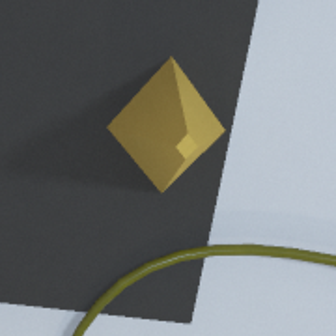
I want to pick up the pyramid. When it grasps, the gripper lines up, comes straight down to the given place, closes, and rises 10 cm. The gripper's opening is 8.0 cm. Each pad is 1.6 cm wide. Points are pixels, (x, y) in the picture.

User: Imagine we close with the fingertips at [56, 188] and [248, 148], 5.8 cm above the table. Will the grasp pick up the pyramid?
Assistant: No.
